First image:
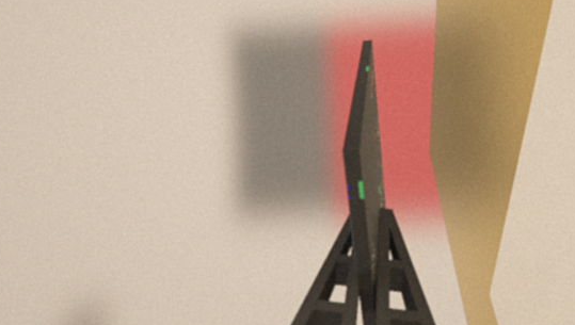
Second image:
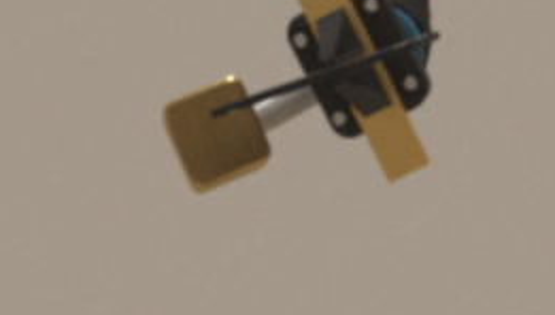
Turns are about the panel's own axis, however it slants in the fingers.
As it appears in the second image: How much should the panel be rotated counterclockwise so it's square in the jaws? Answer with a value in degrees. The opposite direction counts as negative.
7
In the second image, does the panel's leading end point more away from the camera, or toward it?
Toward
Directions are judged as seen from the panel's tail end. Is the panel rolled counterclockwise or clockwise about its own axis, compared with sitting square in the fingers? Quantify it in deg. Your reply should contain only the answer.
Counterclockwise, 7°
